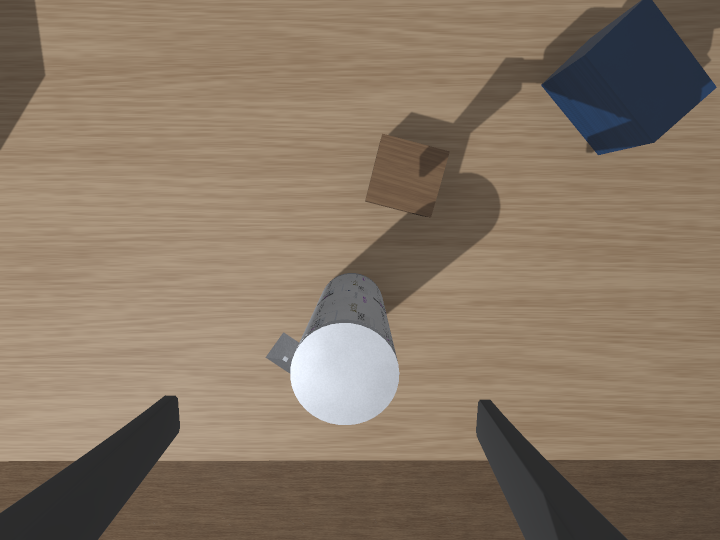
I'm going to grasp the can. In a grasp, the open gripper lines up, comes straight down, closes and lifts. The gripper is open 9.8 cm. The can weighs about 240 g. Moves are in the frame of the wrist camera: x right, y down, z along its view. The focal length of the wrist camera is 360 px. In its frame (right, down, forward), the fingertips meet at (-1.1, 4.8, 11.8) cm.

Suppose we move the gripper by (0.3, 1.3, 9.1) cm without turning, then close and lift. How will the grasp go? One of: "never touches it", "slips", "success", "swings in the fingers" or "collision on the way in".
success
